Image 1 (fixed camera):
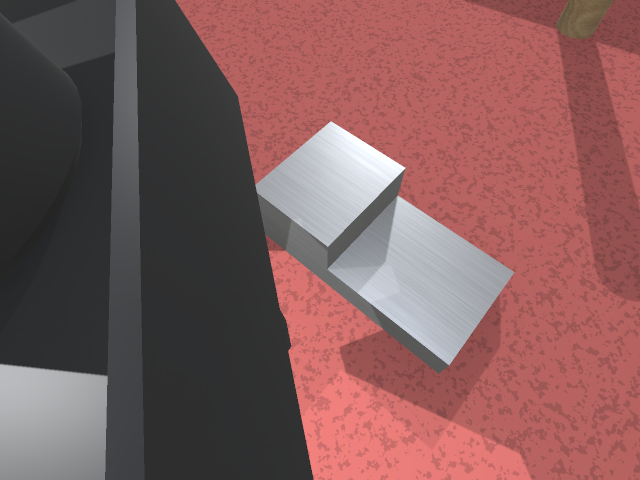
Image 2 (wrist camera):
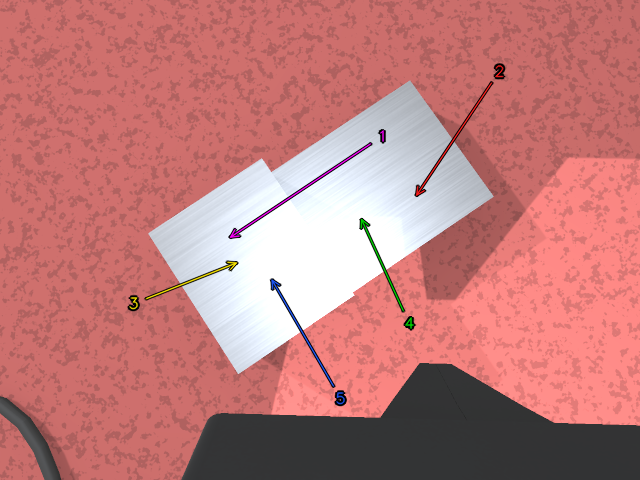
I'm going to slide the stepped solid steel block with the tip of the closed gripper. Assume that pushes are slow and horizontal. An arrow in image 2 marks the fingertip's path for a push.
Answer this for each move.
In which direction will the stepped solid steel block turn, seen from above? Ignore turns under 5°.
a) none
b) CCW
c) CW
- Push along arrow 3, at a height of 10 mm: a
